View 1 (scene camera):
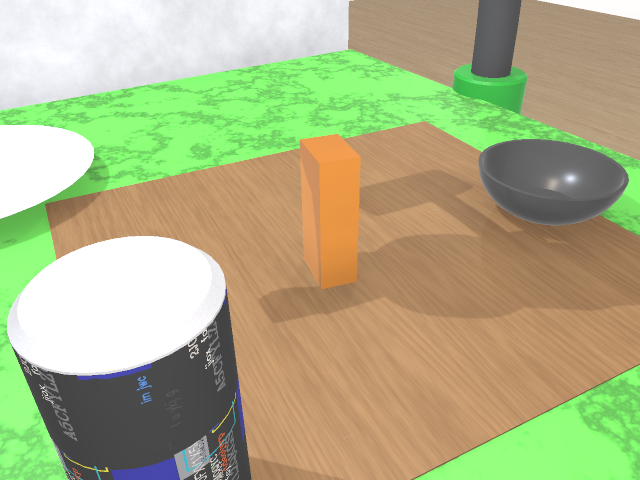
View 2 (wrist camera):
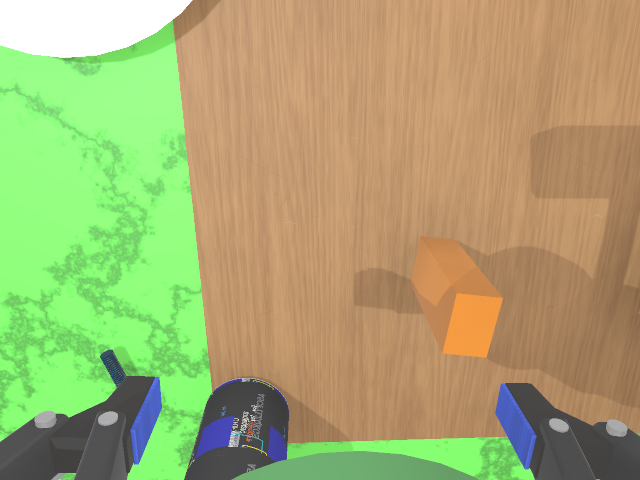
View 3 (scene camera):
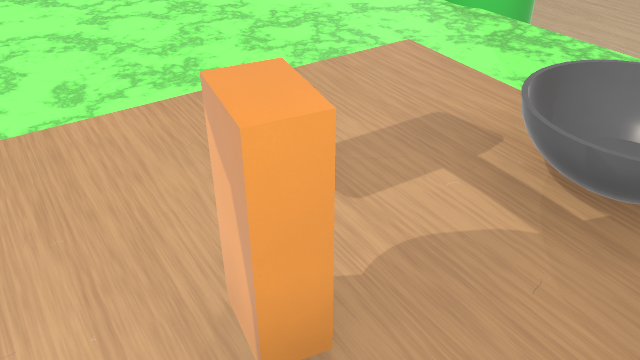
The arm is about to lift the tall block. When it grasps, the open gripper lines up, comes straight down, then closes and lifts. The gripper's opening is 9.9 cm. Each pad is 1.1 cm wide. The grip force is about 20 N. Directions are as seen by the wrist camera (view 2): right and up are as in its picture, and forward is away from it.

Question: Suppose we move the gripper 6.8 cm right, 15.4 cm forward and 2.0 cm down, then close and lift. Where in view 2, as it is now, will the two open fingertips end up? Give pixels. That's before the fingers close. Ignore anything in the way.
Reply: [356, 346] and [519, 350]

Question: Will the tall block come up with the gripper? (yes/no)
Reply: no

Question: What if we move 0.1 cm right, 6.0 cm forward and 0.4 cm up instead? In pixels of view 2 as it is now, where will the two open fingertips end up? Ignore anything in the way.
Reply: [209, 337] and [448, 342]

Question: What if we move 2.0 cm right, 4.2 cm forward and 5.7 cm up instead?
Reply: [250, 205] and [511, 213]

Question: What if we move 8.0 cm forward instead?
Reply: [217, 338] and [435, 342]
